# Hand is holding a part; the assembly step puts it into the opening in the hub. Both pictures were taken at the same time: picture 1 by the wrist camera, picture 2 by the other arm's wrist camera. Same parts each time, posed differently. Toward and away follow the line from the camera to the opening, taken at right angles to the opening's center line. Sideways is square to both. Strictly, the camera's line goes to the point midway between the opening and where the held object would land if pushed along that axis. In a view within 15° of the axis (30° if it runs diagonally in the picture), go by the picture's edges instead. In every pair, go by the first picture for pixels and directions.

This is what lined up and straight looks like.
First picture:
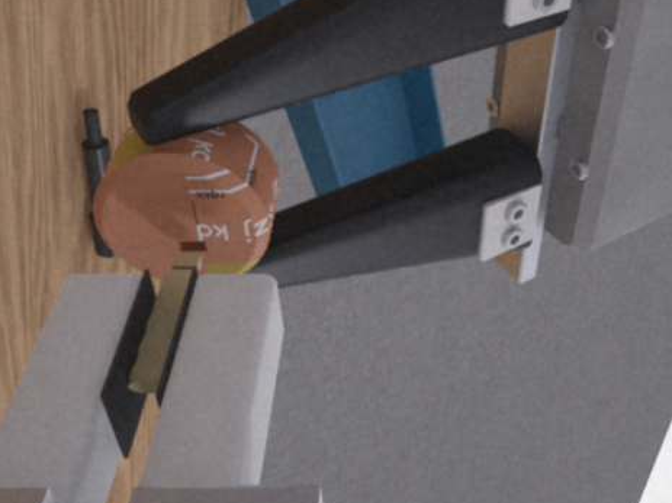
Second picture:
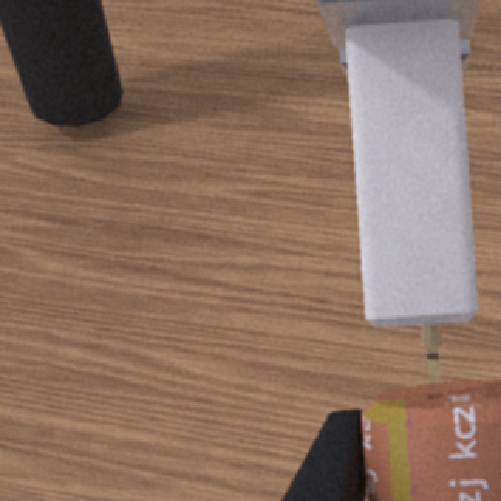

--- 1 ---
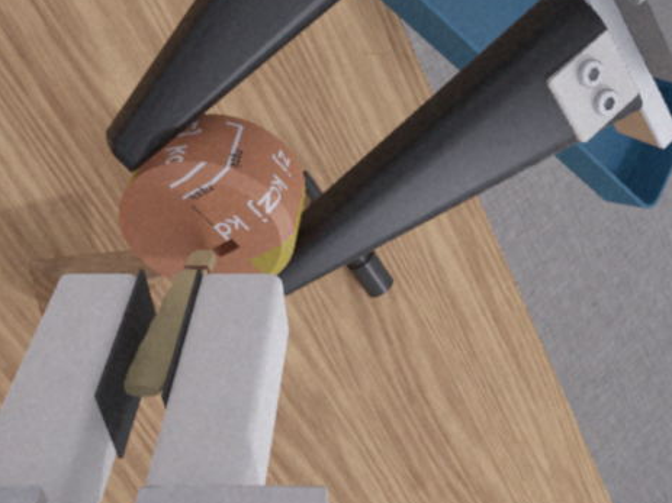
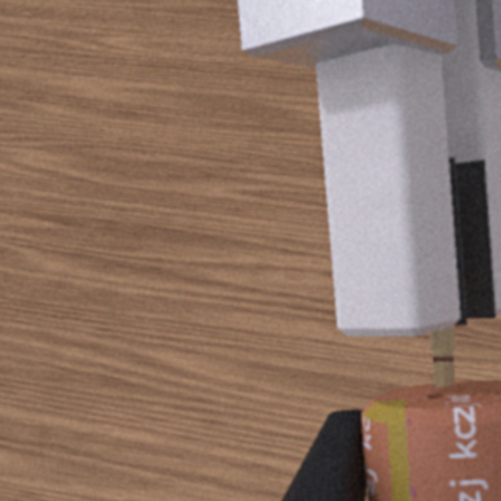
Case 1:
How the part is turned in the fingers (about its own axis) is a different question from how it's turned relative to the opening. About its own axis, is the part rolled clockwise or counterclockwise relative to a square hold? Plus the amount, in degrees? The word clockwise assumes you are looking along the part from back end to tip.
Counterclockwise, 9.0 deg

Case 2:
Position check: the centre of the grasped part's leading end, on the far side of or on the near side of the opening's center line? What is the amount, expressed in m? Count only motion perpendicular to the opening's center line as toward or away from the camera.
Far side, 0.0016 m

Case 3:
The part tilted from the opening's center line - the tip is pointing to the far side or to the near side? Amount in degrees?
Near side, 5.4 deg

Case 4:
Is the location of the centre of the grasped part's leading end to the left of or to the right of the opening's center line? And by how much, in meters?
Left, 0.0031 m

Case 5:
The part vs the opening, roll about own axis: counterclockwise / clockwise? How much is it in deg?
Clockwise, 24.2 deg

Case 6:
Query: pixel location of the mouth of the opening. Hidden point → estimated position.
(226, 248)

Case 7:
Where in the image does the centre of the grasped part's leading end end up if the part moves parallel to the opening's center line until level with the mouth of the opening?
(206, 249)

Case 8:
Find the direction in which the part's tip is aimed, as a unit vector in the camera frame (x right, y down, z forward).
[0.16, -0.67, 0.72]
